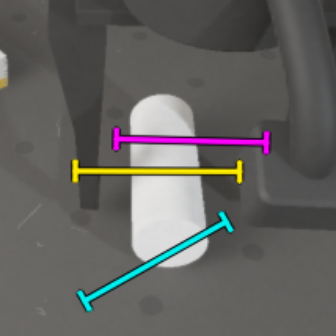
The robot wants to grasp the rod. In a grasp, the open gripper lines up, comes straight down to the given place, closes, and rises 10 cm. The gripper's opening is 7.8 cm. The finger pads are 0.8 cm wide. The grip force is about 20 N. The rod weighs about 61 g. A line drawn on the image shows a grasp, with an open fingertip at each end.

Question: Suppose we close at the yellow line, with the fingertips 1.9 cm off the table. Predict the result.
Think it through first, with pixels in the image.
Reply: Open fingertips: (75, 171) and (239, 171)
Way in: clear.
The fingers overlap it by 1.3 cm from their tips.
Width at the pads: 3.1 cm
Once gripped, the pads press on it about 10° from head-on.
Weight: about 61 g
Center of mass: (165, 175), 0.1 cm horizontally from the middle of where it's gripped
The pads can hold that.
Answer: It's held firmly, and lifts cleanly.
